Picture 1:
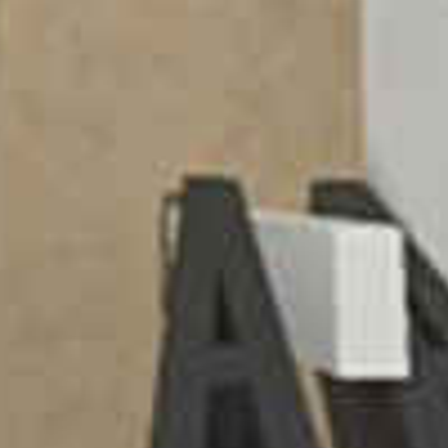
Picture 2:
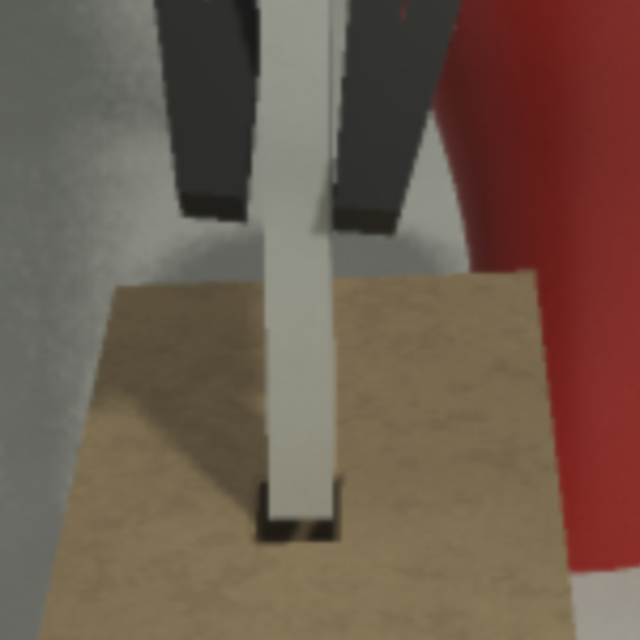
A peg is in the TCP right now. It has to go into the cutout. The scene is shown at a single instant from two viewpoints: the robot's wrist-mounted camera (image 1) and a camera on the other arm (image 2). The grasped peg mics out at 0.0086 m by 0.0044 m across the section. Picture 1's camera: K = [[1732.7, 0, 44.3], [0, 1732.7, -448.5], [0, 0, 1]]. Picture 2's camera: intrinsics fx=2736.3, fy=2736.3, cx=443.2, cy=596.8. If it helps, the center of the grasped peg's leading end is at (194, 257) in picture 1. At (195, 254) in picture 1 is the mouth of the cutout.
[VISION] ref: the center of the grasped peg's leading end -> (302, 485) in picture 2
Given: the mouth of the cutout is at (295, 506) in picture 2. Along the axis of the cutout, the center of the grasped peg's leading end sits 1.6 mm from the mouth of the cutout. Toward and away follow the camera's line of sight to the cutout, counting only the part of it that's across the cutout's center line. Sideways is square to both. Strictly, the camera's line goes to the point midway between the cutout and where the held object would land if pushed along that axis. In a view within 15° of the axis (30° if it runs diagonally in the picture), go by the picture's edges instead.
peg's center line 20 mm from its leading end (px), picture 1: (253, 272)
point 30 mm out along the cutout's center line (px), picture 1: (309, 307)
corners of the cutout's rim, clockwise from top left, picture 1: (165, 196), (225, 196), (225, 313), (164, 313)
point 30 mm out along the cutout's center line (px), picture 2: (269, 101)
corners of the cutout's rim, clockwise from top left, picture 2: (259, 475), (335, 473), (333, 537), (253, 540)
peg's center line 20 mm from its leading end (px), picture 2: (299, 228)
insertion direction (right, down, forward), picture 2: [0.03, 0.87, 0.50]
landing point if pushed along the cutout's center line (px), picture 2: (303, 505)
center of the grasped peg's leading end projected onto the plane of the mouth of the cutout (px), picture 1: (188, 255)

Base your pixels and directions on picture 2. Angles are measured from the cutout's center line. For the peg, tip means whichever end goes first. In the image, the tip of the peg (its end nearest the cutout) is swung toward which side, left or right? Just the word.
left

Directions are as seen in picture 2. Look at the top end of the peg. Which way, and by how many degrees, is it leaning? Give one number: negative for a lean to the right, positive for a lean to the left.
-2.4°

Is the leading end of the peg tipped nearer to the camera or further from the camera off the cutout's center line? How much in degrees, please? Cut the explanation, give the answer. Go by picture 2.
4.2° further

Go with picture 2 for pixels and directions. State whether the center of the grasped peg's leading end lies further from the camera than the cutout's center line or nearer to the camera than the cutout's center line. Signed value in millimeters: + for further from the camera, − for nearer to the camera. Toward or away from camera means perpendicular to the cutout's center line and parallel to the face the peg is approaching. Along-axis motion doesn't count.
0

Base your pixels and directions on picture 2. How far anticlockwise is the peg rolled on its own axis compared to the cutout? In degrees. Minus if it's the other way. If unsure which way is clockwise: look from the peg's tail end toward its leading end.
0.0
